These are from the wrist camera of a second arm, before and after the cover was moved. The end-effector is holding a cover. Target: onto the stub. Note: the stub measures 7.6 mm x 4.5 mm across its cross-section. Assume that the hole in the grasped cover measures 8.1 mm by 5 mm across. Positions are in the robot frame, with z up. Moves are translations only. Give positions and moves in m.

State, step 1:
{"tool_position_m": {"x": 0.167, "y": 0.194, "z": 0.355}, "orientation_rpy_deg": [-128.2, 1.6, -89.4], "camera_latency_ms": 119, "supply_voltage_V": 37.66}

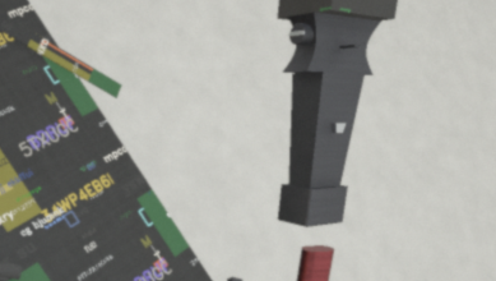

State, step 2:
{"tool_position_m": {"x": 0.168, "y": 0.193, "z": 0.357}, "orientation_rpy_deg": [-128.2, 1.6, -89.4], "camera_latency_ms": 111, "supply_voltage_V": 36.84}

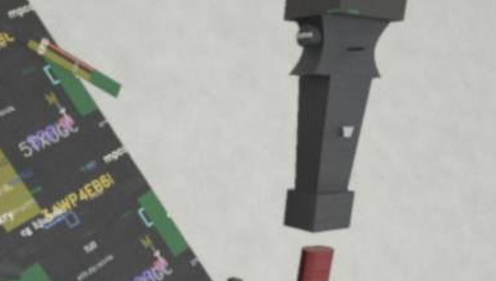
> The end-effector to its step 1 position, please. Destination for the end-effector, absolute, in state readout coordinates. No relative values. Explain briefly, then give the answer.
Now at {"x": 0.168, "y": 0.193, "z": 0.357}
Move by {"x": -0.001, "y": 0.001, "z": -0.002}
x: 0.168 - 0.001 = 0.167
y: 0.193 + 0.001 = 0.194
z: 0.357 - 0.002 = 0.355
=> {"x": 0.167, "y": 0.194, "z": 0.355}
